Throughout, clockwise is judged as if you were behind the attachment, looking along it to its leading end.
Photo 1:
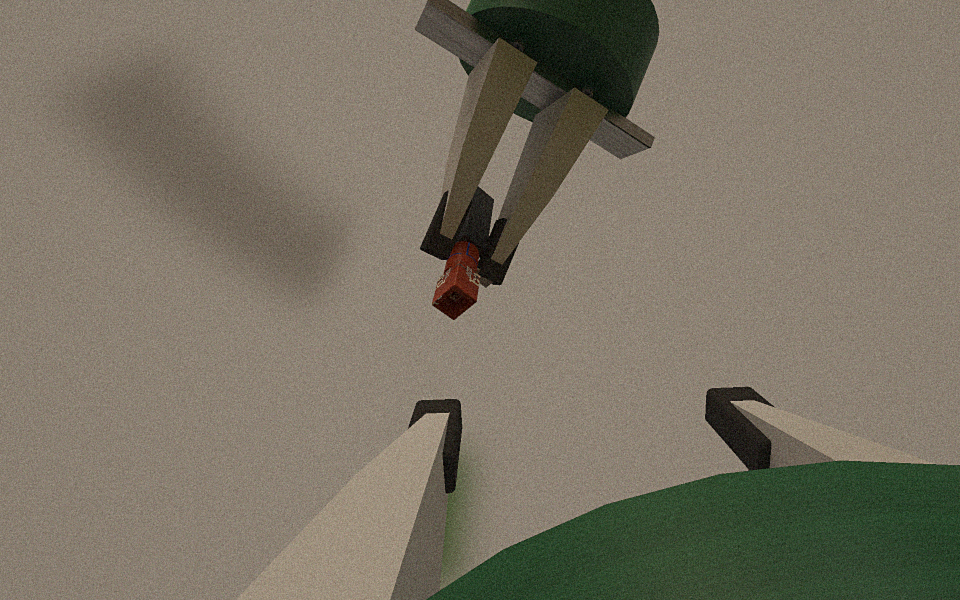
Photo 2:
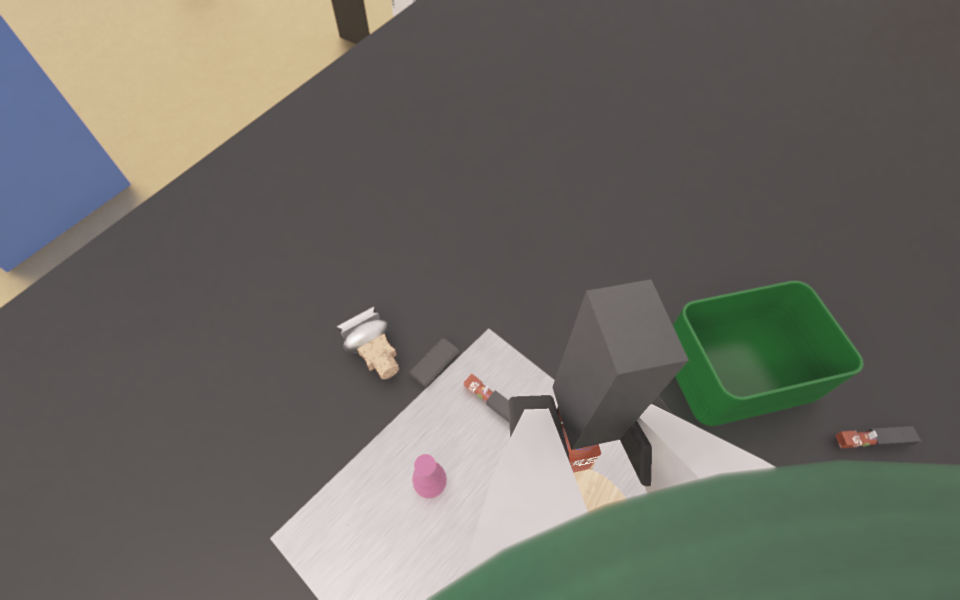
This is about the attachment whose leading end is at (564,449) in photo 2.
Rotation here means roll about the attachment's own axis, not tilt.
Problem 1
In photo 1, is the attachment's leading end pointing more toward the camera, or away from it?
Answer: toward
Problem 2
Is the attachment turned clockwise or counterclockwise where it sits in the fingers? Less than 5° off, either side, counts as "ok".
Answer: counterclockwise
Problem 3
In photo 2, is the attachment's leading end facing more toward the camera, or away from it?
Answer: away
